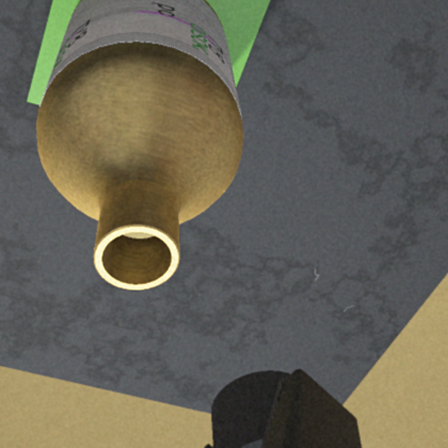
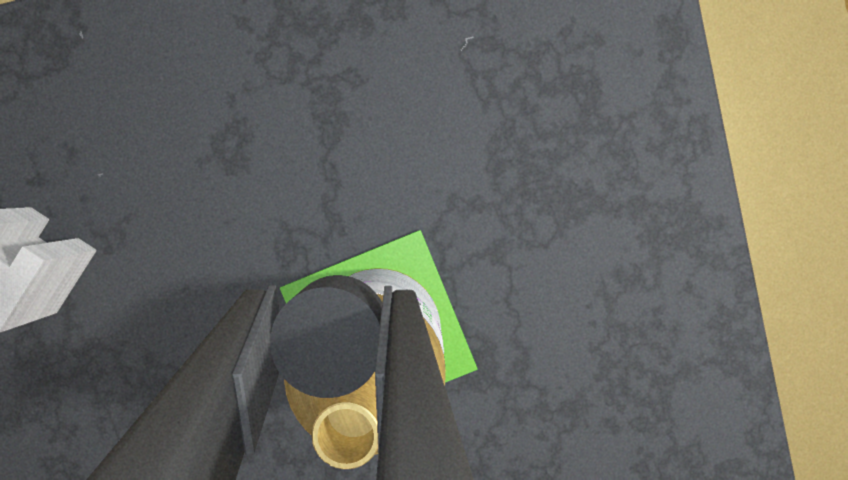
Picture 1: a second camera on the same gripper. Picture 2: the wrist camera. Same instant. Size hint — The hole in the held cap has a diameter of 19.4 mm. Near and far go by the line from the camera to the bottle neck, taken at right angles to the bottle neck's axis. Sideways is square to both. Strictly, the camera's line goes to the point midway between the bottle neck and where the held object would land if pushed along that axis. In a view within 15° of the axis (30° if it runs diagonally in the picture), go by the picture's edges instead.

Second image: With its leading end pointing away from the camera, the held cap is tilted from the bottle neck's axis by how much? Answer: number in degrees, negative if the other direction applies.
0
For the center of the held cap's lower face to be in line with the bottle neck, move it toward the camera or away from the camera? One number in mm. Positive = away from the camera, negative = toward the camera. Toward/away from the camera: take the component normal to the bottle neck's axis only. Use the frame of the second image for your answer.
33.2
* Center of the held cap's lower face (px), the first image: (261, 404)
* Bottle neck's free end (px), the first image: (137, 258)
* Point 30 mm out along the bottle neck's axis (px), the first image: (131, 355)
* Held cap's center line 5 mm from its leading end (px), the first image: (264, 422)
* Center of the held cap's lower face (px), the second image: (338, 323)
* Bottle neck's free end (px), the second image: (345, 436)
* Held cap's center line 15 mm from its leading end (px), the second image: (328, 339)
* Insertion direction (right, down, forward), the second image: [0.00, -0.08, 1.00]
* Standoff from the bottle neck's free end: 24.3 mm
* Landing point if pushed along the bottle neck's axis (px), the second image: (350, 304)
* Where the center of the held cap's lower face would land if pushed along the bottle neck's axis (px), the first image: (251, 330)
